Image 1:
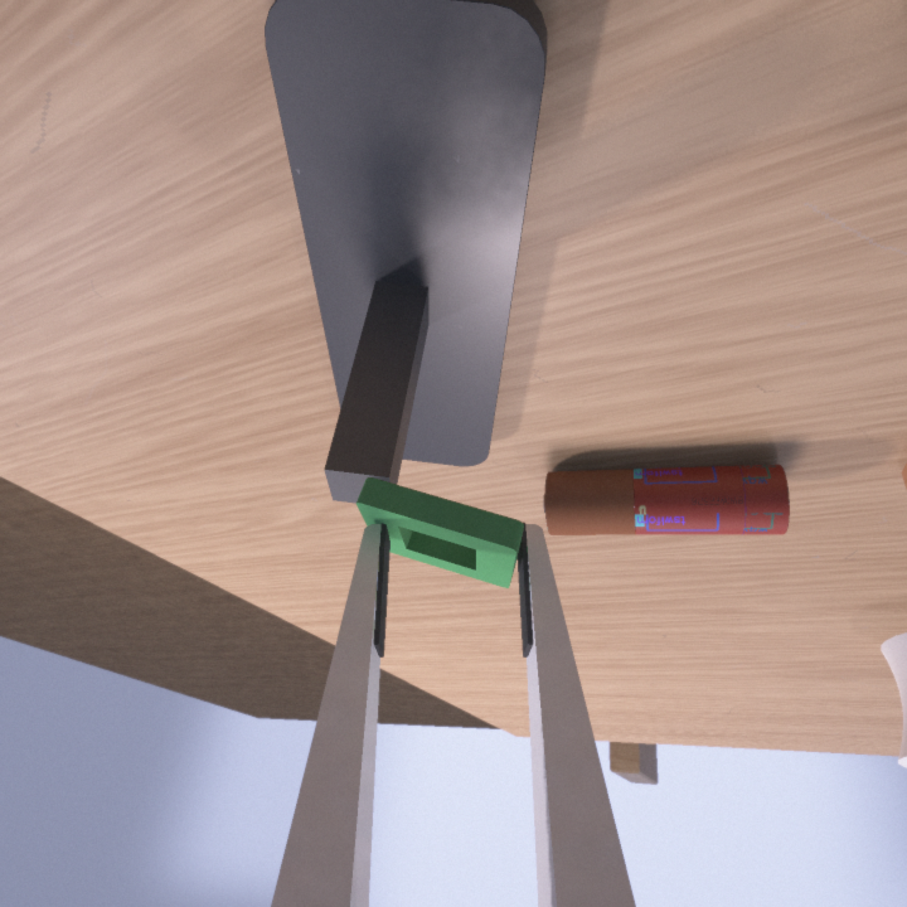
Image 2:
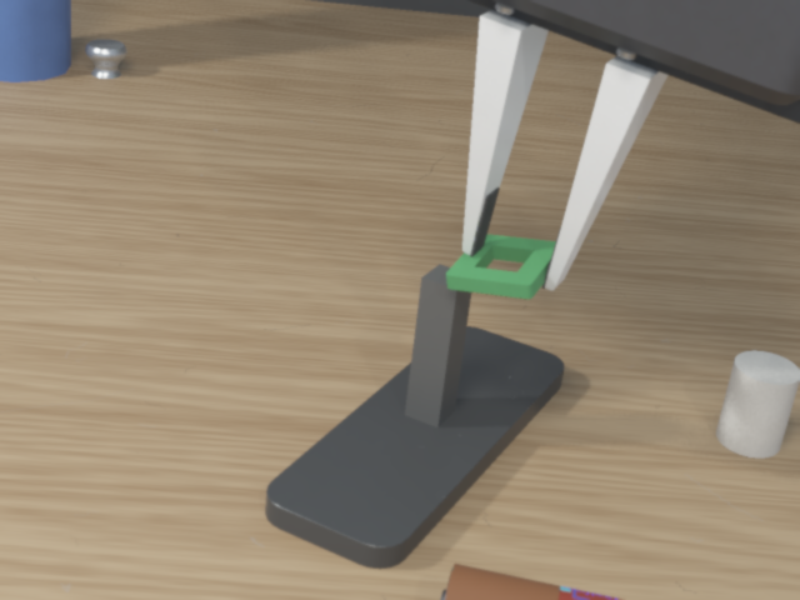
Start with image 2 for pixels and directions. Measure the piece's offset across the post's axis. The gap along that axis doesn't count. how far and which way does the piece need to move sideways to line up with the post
16.8 mm left
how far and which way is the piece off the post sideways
16.8 mm right
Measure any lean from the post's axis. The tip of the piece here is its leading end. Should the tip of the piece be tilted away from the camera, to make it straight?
No
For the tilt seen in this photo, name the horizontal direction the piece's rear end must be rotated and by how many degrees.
Right, 13°
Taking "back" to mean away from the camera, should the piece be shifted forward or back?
back
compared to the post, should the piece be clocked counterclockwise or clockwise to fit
clockwise
